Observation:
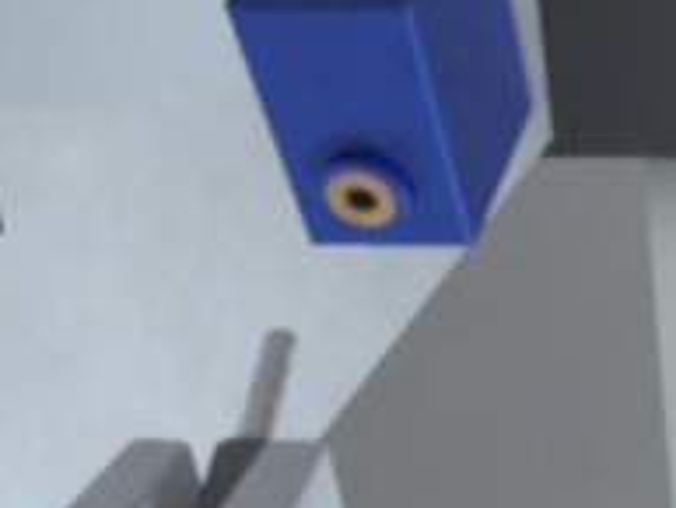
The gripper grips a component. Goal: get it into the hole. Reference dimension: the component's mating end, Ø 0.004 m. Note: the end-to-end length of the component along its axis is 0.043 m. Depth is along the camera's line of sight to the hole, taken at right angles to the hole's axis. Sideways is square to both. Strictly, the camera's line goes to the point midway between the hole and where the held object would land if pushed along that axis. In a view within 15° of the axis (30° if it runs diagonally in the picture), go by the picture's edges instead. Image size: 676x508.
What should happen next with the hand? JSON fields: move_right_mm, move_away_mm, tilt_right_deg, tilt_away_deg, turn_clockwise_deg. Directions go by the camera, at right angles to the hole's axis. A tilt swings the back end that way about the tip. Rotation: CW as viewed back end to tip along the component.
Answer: {"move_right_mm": 0.4, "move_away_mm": -0.7, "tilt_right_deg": -11, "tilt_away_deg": -5, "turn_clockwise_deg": 0}
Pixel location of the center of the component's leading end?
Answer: [282, 334]
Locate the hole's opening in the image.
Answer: [361, 199]
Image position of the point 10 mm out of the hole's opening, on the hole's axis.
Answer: [336, 243]
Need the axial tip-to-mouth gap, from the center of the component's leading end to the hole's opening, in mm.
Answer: 28 mm
